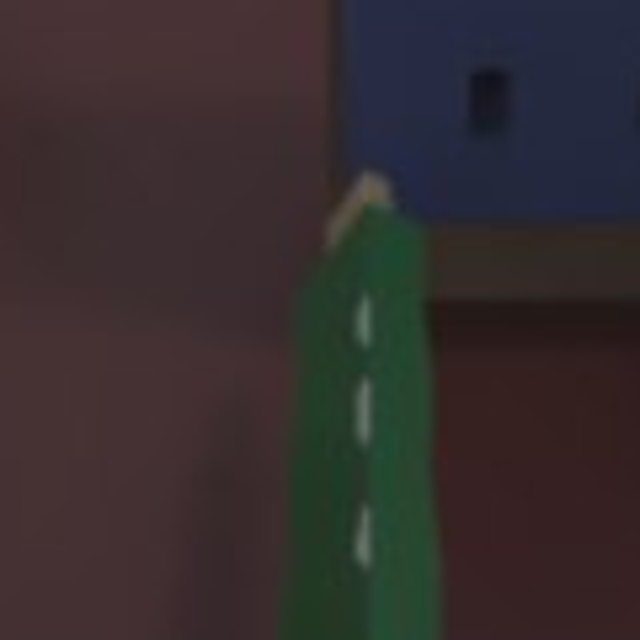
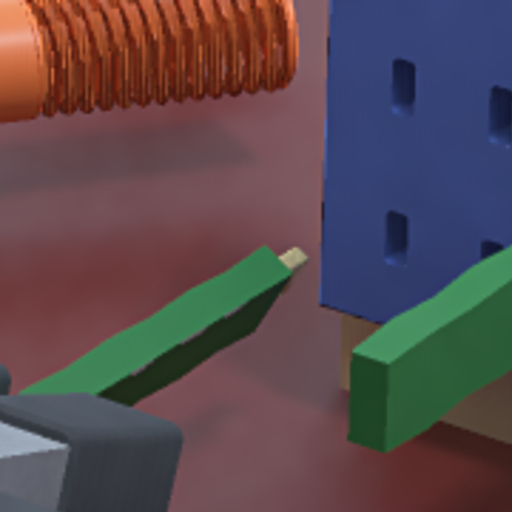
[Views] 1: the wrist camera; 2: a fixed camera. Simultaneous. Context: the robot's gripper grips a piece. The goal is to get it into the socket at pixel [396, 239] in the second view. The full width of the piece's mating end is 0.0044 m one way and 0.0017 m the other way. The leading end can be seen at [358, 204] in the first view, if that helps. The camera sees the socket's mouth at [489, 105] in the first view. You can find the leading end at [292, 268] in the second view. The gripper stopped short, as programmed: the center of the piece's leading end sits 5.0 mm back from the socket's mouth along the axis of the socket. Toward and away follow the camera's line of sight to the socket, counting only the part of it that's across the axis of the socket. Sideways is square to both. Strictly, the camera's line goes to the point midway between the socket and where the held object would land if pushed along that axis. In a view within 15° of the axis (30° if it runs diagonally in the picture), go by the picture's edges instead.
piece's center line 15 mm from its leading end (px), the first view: [358, 402]
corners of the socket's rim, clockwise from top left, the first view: [469, 68], [511, 68], [507, 141], [467, 141]
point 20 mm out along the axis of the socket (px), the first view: [513, 354]
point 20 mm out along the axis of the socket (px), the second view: [266, 320]
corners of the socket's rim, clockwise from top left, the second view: [386, 208], [409, 215], [406, 269], [383, 262]
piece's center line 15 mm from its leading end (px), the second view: [192, 330]
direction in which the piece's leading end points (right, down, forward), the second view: [0.51, -0.45, 0.73]
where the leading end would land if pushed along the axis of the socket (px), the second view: [324, 249]
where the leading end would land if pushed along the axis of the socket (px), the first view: [359, 148]
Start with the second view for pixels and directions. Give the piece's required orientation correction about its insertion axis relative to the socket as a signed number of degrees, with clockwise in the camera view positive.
-30°
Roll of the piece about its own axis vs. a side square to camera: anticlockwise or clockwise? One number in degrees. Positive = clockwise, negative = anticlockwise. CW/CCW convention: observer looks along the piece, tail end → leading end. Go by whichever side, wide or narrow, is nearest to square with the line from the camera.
-19
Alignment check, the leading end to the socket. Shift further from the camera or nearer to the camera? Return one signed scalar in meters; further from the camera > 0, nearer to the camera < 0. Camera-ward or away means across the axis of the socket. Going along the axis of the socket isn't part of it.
-0.0074
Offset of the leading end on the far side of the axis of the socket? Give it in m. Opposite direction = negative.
0.0074
